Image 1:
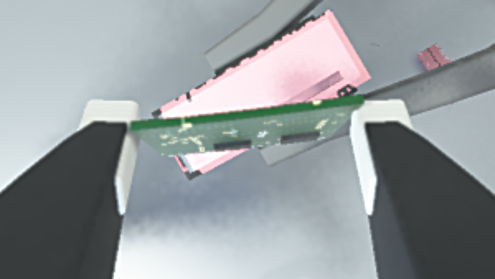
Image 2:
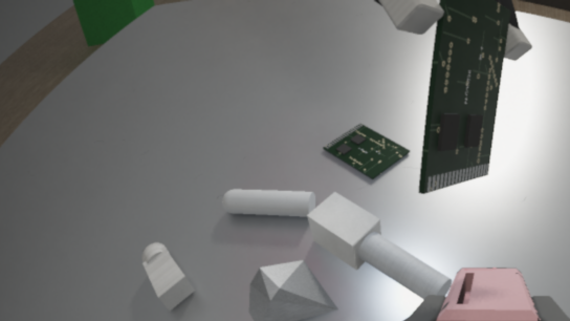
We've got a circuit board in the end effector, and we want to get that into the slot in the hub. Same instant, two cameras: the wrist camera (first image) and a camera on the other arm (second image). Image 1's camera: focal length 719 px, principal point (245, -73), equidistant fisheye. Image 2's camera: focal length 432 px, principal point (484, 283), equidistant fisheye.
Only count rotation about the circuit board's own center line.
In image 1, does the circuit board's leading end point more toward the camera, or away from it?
away

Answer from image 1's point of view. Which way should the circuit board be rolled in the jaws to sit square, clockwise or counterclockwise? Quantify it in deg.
clockwise, 7 deg

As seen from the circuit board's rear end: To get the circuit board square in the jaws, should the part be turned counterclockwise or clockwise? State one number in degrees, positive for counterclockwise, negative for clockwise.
-7
